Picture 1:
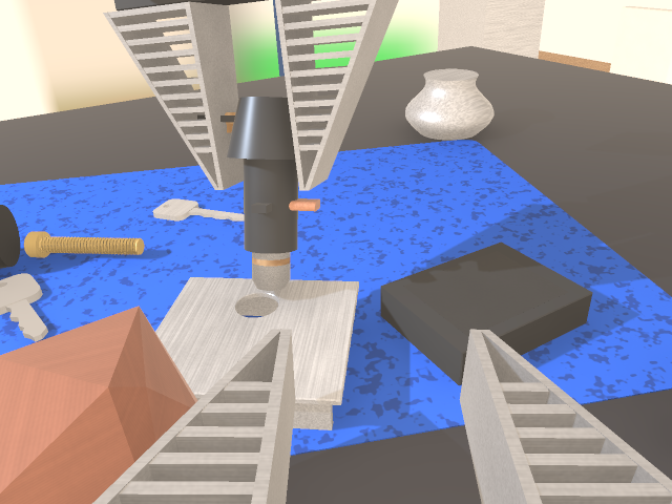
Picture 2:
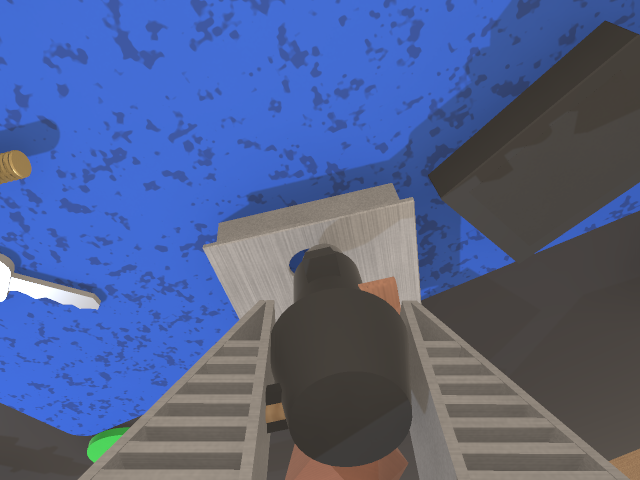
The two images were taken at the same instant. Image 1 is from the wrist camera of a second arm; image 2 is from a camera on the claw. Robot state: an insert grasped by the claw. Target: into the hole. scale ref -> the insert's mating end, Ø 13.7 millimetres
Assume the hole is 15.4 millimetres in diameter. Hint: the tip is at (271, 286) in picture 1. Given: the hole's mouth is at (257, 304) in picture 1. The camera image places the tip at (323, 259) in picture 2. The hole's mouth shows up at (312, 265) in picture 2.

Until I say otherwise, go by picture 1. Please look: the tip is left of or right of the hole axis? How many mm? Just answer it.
Right, 5.8 mm

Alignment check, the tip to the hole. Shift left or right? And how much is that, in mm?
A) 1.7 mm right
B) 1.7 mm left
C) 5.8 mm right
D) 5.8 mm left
D

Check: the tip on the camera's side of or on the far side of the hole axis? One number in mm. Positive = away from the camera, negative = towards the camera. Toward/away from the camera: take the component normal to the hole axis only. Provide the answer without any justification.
4.0

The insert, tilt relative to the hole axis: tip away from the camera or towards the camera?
Towards

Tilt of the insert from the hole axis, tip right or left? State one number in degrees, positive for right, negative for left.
-7

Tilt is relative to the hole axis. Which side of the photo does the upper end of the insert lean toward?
The right.
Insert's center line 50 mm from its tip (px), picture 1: (270, 147)
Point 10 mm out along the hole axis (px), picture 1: (254, 281)
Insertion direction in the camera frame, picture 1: [0.04, 0.87, 0.48]
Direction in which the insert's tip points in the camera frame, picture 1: [-0.02, 0.98, 0.19]
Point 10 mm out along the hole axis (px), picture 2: (315, 287)
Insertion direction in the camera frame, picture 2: [-0.09, -0.64, 0.76]
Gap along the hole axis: 4.1 mm
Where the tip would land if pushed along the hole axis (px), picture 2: (321, 251)
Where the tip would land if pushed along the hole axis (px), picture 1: (272, 296)

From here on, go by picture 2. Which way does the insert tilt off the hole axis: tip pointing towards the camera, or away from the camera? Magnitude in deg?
Away, 19°

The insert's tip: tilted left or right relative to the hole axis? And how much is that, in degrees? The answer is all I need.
0°
